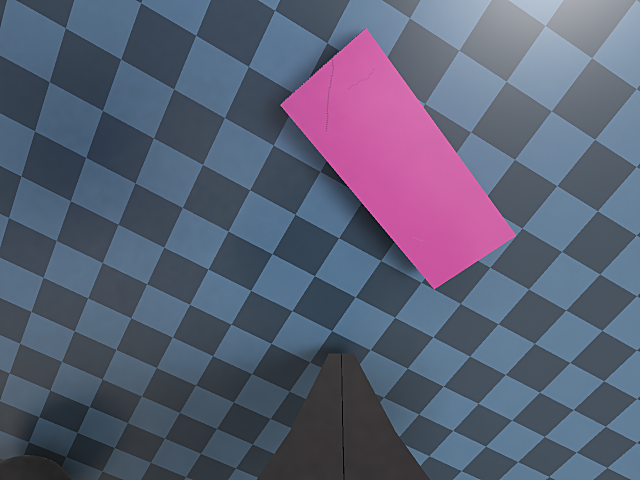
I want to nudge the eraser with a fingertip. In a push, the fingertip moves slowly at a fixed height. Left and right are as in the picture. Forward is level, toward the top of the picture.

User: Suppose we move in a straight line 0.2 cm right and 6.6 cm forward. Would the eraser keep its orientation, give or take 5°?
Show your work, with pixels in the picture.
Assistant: The push goes from (341, 370) to (357, 114).
In the picture, it goes mostly up.
The center of mass is at (400, 166).
The push's line passes left of the center of mass.
Pushing up, left of the center of mass, turns it clockwise.
Answer: No.
